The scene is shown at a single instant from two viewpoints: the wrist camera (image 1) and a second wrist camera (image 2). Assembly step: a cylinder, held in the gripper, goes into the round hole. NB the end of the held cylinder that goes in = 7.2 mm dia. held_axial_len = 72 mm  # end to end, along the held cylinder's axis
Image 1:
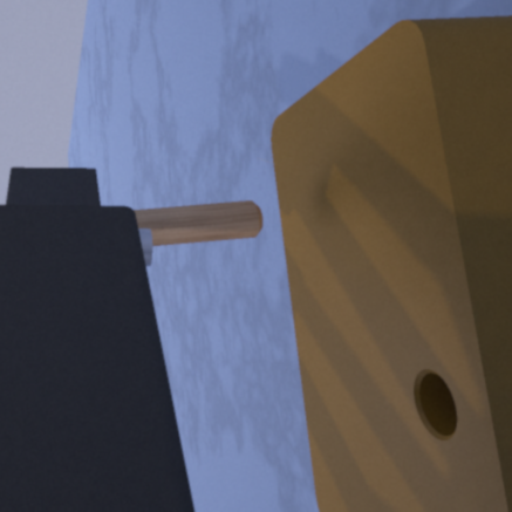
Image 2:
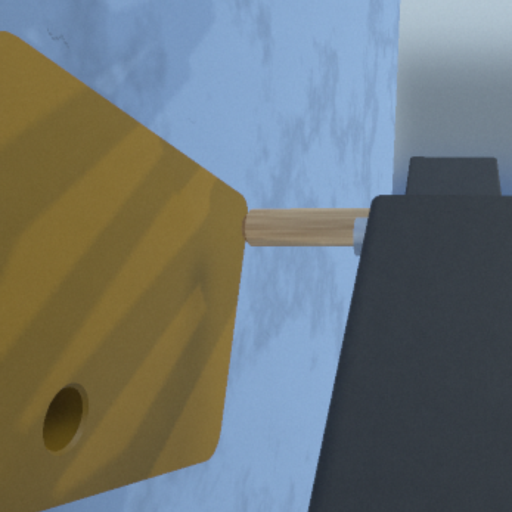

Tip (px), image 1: (258, 218)

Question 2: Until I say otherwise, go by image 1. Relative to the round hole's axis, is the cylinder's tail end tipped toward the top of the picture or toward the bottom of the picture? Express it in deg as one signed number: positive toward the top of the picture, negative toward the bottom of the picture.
-1

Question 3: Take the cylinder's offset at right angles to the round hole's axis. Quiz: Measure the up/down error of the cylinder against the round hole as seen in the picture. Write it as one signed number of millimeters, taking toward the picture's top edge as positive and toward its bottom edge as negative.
+30 mm

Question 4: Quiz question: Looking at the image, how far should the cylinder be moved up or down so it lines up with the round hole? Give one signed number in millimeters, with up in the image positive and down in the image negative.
-30 mm
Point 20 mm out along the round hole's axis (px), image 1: (288, 415)
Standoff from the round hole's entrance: 9 mm
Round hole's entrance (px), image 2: (67, 418)
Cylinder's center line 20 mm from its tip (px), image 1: (155, 227)
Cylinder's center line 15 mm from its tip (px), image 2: (323, 227)

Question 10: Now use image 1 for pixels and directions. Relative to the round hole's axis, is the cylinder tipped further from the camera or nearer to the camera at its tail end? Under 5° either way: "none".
none
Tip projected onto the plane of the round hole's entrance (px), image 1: (302, 215)
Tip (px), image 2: (246, 227)

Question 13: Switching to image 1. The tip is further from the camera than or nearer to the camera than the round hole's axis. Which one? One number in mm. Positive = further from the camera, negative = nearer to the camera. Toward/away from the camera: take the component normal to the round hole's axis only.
32

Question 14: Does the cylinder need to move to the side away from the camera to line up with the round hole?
No
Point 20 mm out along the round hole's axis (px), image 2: (214, 423)
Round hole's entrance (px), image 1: (434, 404)
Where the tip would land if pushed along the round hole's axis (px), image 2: (202, 226)
